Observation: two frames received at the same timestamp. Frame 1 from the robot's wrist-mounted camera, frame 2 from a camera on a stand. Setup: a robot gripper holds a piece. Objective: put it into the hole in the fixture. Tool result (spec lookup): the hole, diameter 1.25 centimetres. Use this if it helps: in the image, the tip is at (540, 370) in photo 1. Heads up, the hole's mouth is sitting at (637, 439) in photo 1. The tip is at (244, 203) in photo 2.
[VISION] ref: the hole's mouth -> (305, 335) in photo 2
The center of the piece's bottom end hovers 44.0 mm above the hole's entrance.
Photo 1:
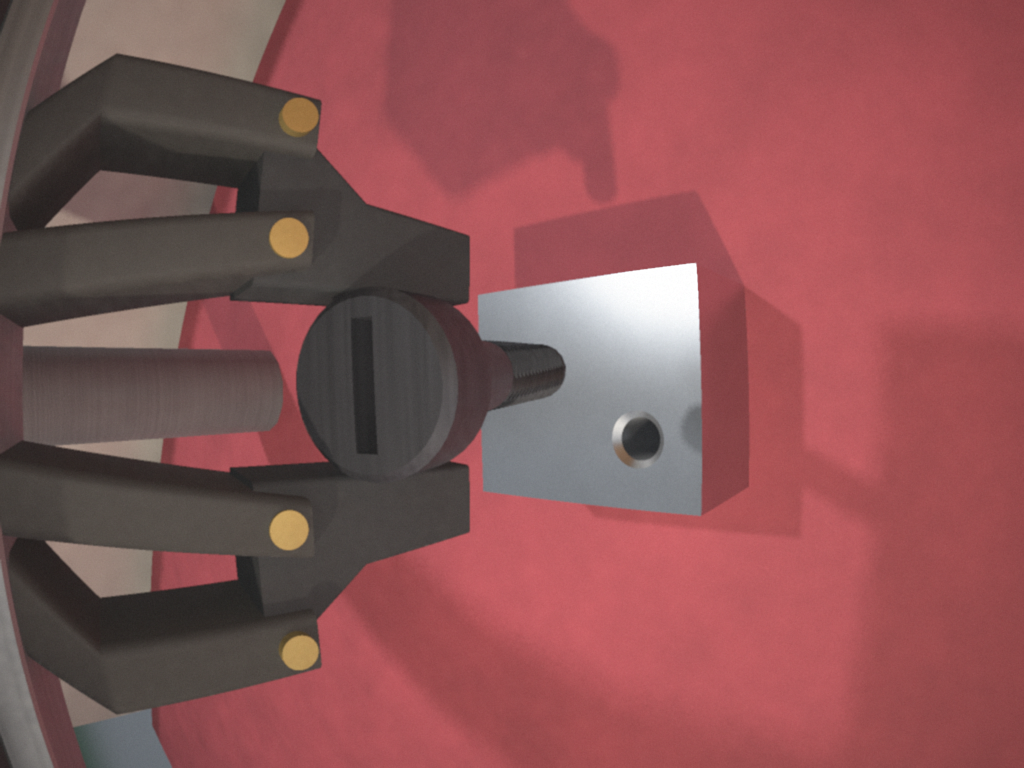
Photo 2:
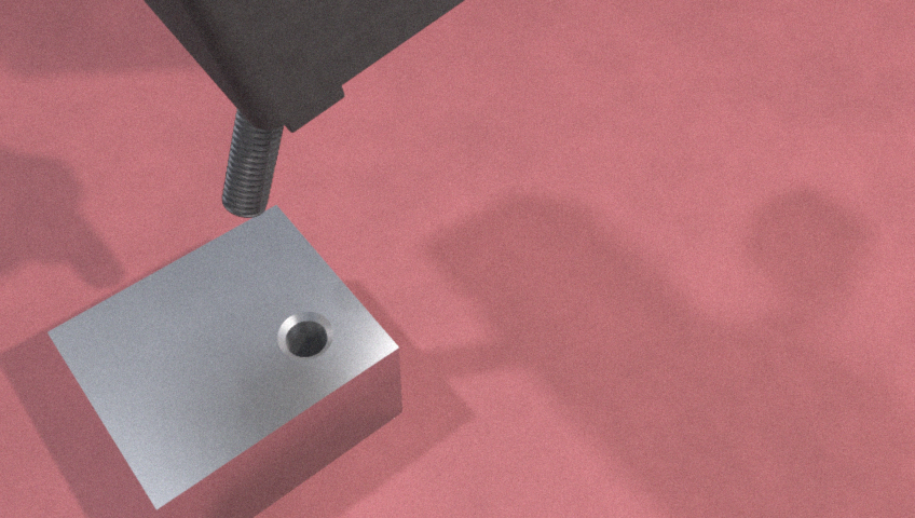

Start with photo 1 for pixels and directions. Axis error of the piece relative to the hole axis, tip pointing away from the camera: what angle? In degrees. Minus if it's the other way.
18.9

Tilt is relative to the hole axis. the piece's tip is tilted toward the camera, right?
no
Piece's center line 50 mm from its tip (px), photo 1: (430, 380)
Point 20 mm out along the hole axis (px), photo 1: (601, 447)
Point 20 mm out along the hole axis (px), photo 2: (297, 299)
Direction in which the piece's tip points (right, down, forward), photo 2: [-0.31, 0.67, 0.67]
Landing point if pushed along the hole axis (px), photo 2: (269, 293)
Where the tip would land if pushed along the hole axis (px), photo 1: (634, 371)
